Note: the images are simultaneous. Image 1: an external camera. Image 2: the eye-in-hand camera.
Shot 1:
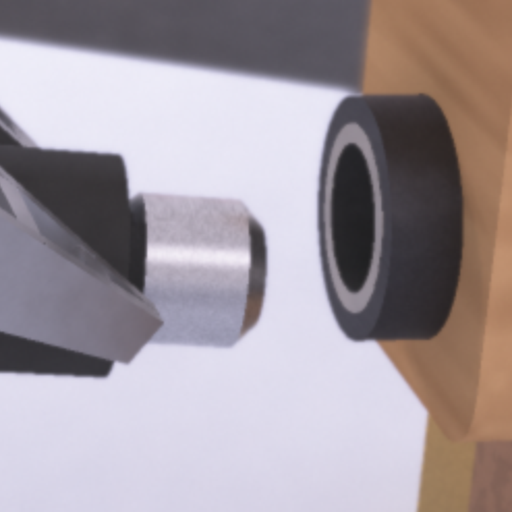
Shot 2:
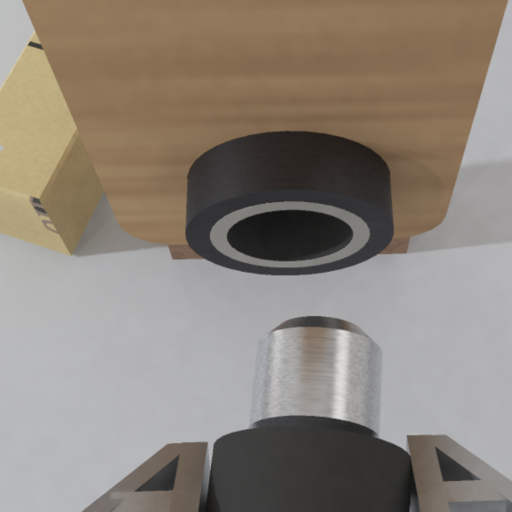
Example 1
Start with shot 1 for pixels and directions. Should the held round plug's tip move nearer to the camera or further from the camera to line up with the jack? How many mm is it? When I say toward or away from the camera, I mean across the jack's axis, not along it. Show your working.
Shot 1: tip at [256, 275], jack at [352, 218]
Shot 2: tip at [321, 332], jack at [290, 236]
Let g be the gap along the axis, d the offset away from shot 1's camera, and s the offset downward in shot 1
s ≈ 5.3 mm
In shot 1 it looks 9.3 mm out along the axis: 0.95 g + 0.3 d = 9.3
In shot 2 it looks 3.4 mm across the axis (right is positive): -0.92 d + 0.39 s = 3.4
Solving: g = 10.2 mm, d = -1.4 mm
Final answer: 1.4 mm further

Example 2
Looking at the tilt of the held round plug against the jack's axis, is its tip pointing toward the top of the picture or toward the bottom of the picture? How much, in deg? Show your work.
Tip at [256, 275]
10 mm back along its center line: [153, 268]
If it were straight, that would be at [154, 277]
The difference has a component of 9.0 px toward the top of the picture
At about 10.53 px/mm, that's 9.0 / 10.53 = 0.9 mm
Its tail end leans asin(0.9 / 10) = 5° that way, so its tip points toward the bottom of the picture
Final answer: 5 deg down

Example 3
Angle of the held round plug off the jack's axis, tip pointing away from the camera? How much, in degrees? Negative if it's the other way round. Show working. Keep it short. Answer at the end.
If it were straight, the held round plug would be seen about 75° from end-on
It's seen about 79° from end-on
Its tail end leans 79 - 75 = 4° further from the camera, so its tip points nearer to the camera
Final answer: -4
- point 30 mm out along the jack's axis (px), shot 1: [48, 223]
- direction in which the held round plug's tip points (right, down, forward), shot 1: [0.96, 0.06, 0.26]
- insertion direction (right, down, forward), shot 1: [0.94, -0.02, 0.33]
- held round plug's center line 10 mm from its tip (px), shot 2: [314, 418]
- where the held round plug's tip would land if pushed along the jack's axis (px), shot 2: [318, 251]
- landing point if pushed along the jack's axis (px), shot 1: [358, 272]
